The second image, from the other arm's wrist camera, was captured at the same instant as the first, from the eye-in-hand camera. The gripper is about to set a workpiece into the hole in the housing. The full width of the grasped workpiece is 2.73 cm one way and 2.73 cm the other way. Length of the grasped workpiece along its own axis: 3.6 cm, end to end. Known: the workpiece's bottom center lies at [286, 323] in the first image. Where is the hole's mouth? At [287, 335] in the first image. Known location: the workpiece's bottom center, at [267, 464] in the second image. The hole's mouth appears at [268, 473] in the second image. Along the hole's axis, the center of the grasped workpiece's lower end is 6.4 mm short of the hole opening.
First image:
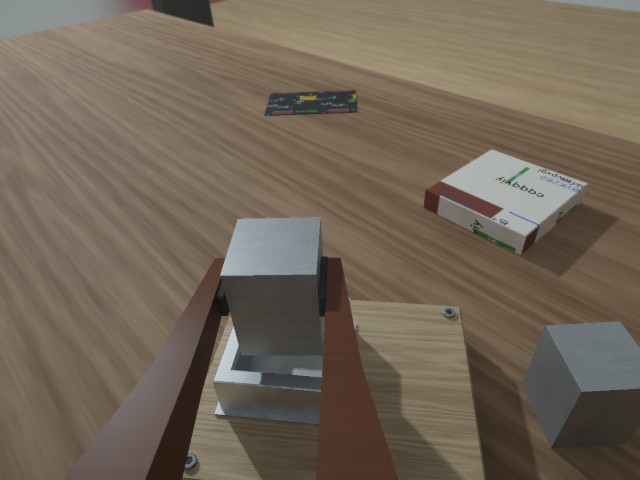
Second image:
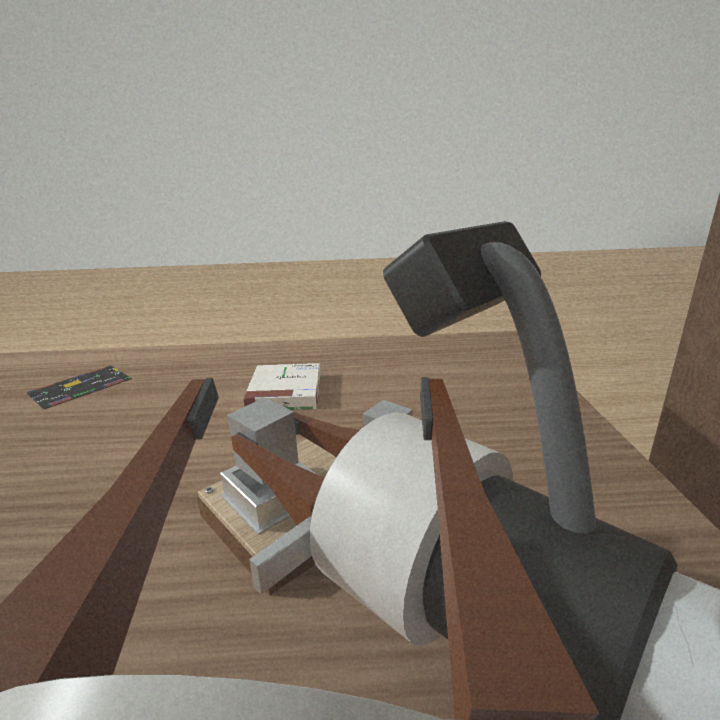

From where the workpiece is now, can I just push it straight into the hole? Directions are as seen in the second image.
No. Turn the workpiece 5 deg clockwise, as seen from its upper end. Then slide it straight in.

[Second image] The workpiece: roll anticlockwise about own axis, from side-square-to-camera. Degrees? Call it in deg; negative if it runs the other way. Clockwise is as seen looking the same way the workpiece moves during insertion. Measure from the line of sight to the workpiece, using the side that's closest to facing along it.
32
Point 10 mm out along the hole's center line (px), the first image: [284, 316]
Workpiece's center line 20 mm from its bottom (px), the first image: [279, 282]
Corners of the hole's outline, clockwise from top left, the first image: [255, 301], [334, 306], [324, 375], [233, 368]
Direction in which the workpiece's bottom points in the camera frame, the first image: [0.06, 0.78, 0.62]
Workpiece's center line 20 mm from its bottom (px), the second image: [263, 436]
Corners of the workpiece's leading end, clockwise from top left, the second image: [235, 465], [271, 446], [298, 462], [262, 484]
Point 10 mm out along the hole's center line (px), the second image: [266, 459]
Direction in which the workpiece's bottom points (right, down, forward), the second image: [0.03, 0.91, 0.41]
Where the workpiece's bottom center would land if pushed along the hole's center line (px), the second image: [268, 472]
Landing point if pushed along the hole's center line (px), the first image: [287, 335]

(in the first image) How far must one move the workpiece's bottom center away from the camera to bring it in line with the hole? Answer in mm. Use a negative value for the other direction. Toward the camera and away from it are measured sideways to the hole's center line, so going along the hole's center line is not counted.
0.0
